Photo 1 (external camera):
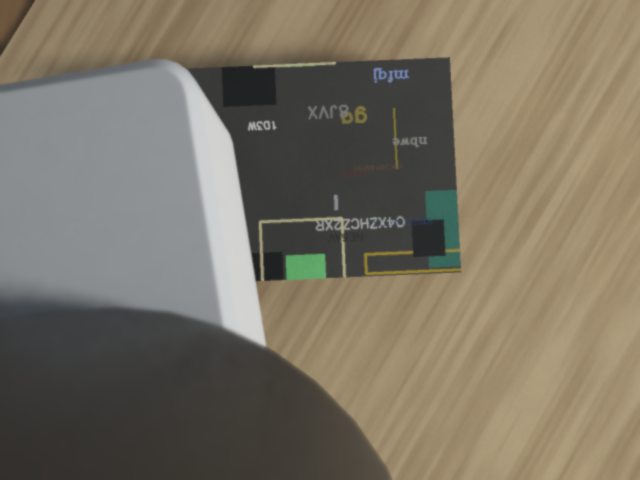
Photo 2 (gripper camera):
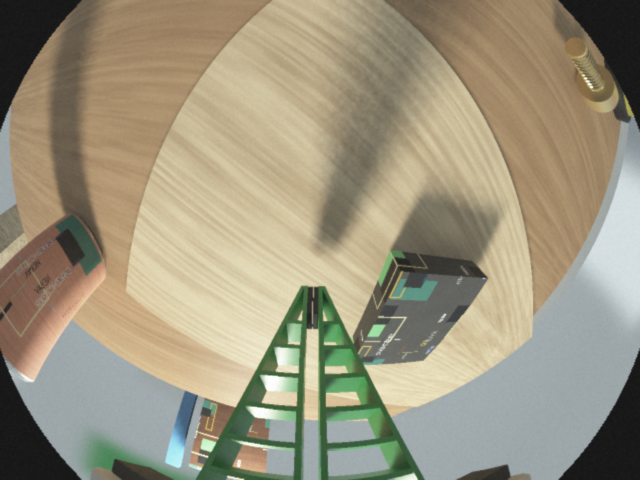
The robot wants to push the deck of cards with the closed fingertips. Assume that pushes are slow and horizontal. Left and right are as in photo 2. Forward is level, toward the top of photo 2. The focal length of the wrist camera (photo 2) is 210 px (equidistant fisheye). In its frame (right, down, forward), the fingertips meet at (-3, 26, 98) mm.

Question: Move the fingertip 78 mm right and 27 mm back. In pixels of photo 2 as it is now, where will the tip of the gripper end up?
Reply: (437, 317)

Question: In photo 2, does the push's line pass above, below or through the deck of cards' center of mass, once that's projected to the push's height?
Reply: Above it

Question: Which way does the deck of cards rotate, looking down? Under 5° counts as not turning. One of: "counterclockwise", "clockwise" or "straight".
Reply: clockwise

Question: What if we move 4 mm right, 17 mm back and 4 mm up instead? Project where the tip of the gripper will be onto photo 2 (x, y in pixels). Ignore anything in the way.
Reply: (320, 321)

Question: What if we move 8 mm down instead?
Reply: (313, 284)
